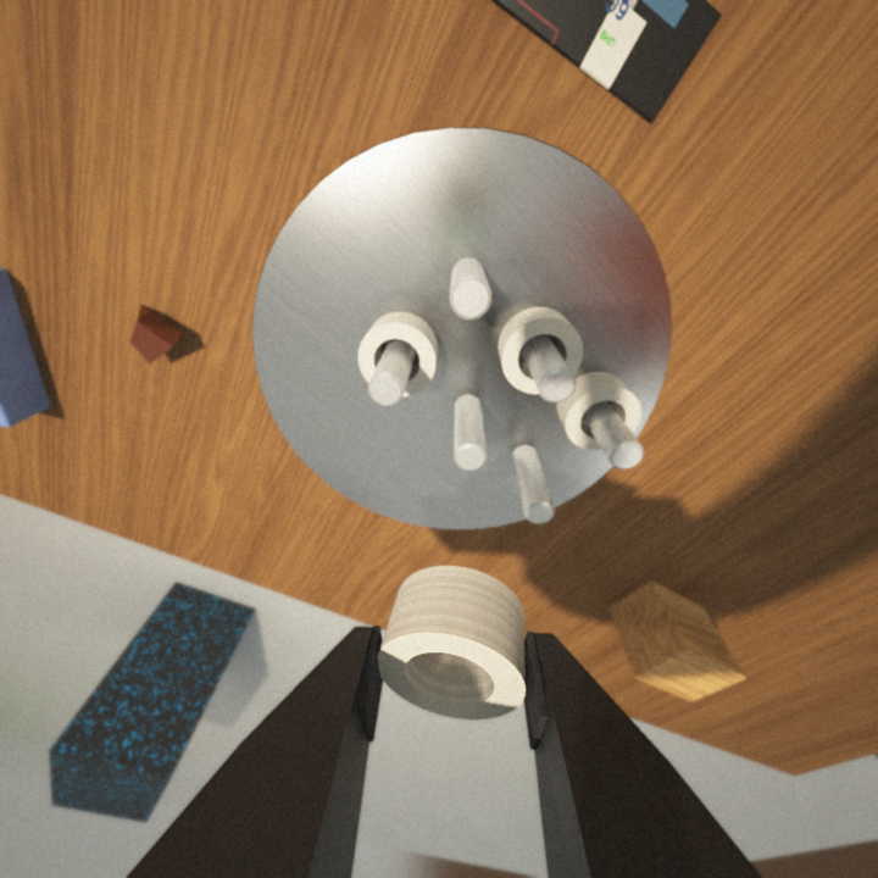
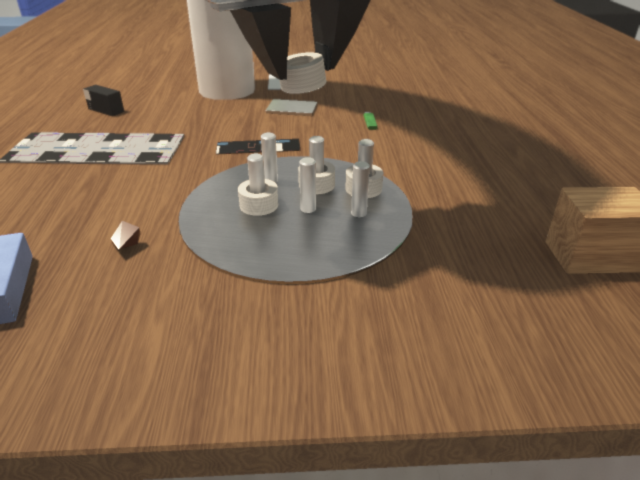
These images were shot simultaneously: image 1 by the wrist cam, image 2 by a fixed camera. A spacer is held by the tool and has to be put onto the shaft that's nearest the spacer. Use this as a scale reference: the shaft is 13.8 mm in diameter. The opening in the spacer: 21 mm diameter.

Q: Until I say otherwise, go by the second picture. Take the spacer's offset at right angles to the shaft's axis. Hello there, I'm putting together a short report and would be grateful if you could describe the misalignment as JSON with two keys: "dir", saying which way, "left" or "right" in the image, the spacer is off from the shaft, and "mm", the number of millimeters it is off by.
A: {"dir": "left", "mm": 2}

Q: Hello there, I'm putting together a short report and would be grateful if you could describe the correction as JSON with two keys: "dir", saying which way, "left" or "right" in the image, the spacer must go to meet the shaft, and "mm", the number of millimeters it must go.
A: {"dir": "right", "mm": 2}

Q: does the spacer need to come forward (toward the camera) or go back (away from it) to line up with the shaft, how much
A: back, 6 mm

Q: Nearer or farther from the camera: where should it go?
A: farther

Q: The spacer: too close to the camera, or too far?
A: Too close

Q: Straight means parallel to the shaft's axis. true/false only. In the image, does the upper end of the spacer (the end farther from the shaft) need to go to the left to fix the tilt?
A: false

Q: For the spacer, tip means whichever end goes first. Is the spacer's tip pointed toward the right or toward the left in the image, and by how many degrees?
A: Toward the right, 8°

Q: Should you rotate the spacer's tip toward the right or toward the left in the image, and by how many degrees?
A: Toward the left, 8°
